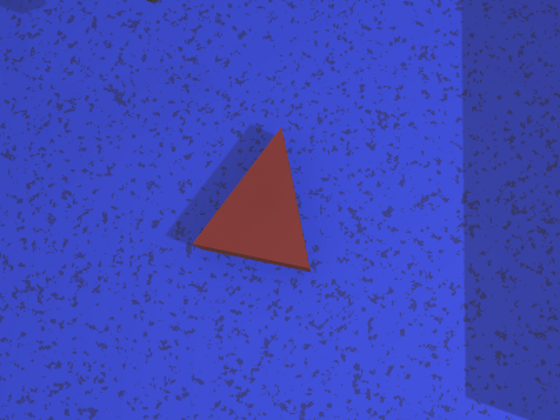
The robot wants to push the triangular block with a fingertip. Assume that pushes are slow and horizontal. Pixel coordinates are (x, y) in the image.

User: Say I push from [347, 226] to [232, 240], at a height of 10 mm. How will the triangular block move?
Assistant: It slides, and turns clockwise by about 55° (seen from above).
